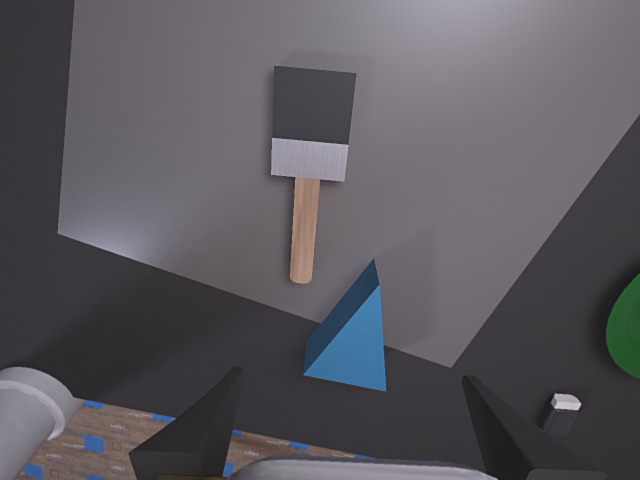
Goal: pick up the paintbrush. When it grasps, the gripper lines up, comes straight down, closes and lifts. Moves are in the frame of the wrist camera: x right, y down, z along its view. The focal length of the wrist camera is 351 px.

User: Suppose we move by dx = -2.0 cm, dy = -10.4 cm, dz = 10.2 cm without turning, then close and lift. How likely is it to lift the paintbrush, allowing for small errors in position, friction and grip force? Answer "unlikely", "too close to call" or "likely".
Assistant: unlikely
